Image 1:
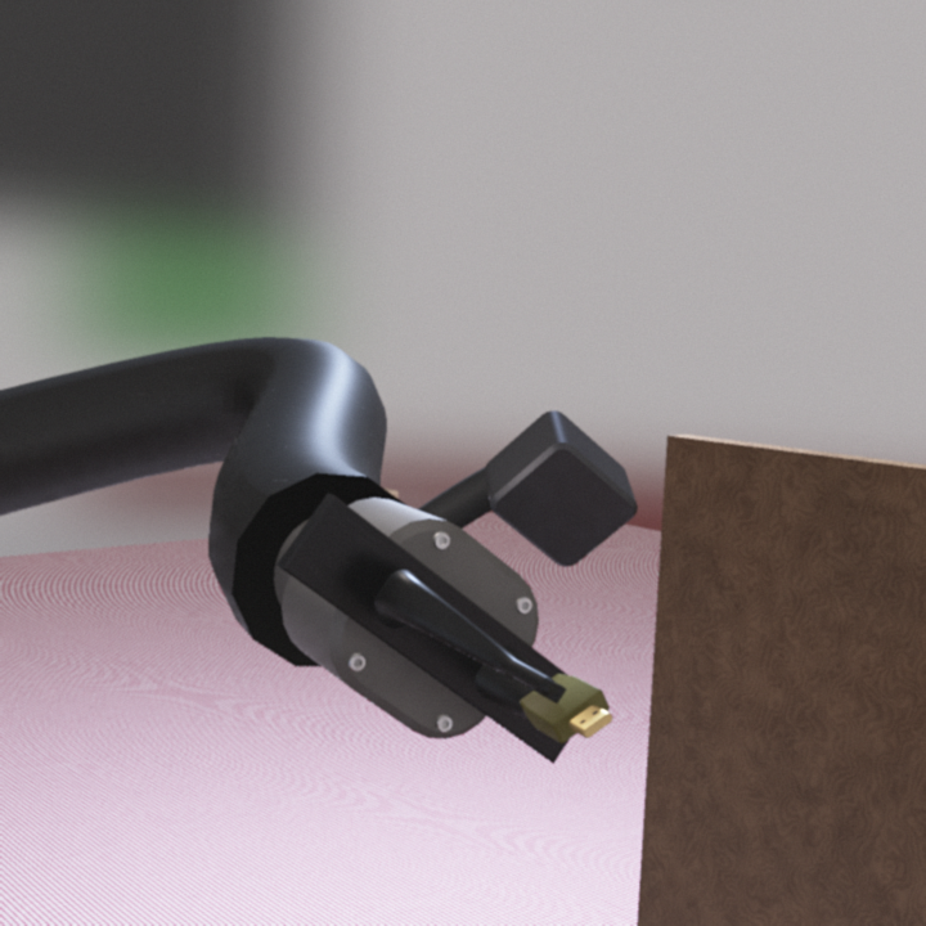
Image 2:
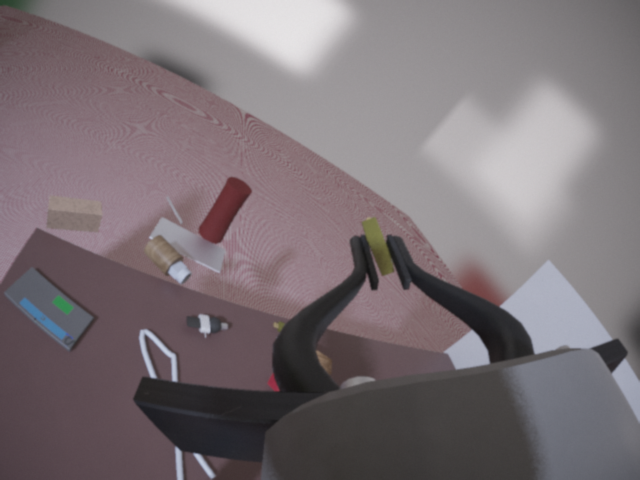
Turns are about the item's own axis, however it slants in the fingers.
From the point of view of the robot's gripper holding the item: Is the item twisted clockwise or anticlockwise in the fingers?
anticlockwise
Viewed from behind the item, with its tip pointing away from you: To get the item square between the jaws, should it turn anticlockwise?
no
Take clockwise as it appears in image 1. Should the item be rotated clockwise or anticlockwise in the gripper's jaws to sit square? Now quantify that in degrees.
anticlockwise, 25 degrees
